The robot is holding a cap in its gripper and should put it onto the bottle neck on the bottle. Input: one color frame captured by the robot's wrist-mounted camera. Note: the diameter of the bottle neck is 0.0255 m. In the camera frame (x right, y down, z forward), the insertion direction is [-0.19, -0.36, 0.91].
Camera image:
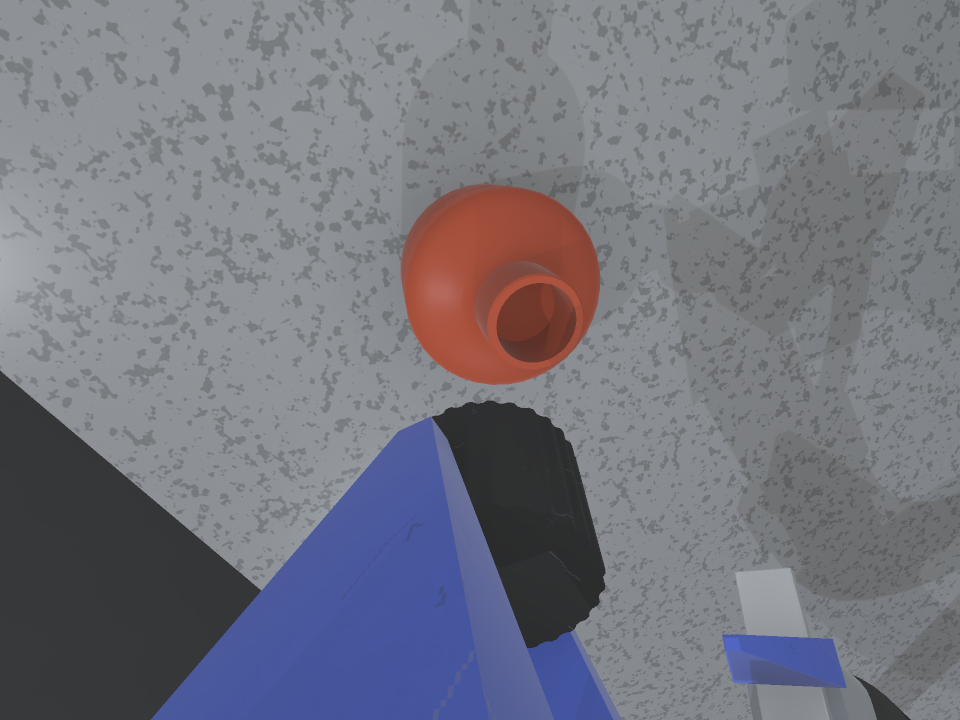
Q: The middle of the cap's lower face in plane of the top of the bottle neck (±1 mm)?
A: no
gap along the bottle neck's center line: 43 mm
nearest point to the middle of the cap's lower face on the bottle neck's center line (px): (611, 397)
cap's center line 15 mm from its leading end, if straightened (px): (509, 533)
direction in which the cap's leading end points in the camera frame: [0.00, -0.48, 0.87]

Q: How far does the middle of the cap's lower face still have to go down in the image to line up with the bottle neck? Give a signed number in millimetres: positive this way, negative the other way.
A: -13

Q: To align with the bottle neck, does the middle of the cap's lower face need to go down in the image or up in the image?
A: up

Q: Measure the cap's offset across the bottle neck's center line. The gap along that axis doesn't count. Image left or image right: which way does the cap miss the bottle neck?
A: Image left

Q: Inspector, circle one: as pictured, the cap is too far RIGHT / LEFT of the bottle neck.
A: Left
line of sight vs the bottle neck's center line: 25°

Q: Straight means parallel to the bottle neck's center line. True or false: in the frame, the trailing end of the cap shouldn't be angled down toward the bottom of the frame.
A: True

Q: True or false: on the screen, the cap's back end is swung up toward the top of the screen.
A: False

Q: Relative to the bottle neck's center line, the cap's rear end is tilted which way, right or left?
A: left
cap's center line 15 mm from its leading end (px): (490, 545)
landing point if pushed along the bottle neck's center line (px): (454, 376)
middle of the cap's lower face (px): (488, 473)
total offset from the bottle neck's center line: 25 mm
